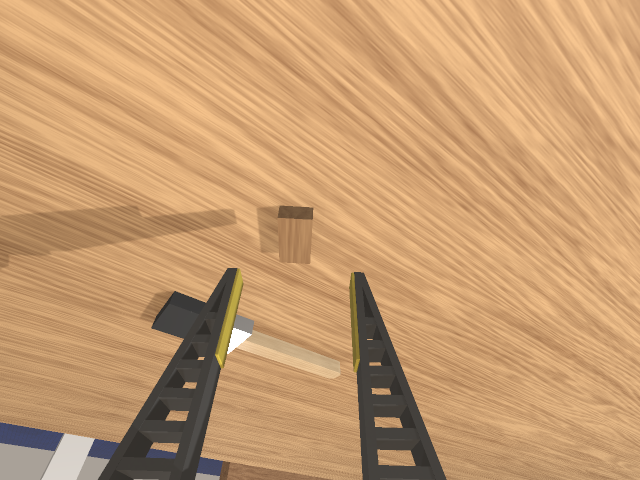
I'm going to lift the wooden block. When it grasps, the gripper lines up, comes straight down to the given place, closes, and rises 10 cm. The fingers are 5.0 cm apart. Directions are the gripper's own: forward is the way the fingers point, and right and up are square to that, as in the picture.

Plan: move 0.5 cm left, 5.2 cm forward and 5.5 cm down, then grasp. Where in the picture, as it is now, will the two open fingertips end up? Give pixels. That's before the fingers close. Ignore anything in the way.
(260, 267) and (332, 270)

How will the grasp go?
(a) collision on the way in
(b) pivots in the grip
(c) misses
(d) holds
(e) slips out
c
